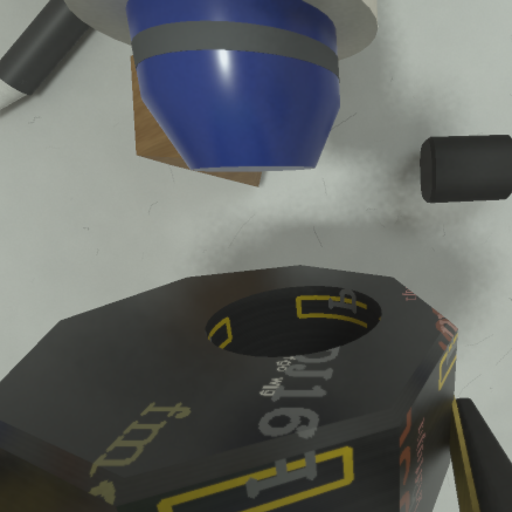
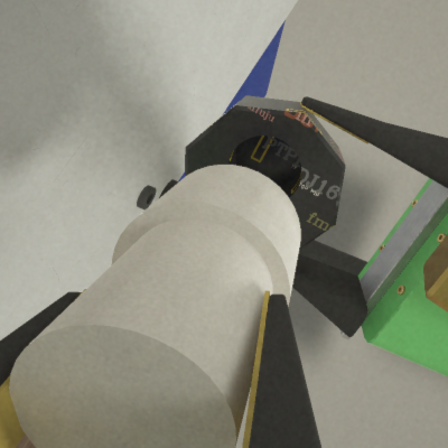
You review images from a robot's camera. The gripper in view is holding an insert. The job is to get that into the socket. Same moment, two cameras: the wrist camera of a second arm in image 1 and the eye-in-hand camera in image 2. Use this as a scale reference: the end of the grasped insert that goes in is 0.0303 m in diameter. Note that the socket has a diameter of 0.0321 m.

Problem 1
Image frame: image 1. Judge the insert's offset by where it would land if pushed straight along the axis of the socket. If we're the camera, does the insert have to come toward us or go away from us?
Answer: toward us
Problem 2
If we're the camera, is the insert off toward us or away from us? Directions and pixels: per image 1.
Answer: away from us
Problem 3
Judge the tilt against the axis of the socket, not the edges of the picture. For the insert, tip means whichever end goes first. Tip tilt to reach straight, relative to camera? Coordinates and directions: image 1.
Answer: 5.0° away from the camera.
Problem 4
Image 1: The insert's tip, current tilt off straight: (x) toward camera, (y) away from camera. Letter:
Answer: x
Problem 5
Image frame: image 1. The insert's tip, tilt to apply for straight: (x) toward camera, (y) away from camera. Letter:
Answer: y
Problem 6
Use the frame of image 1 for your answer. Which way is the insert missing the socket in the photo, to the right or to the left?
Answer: It's missing it to the left.
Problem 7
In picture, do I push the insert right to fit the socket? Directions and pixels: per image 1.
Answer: Yes
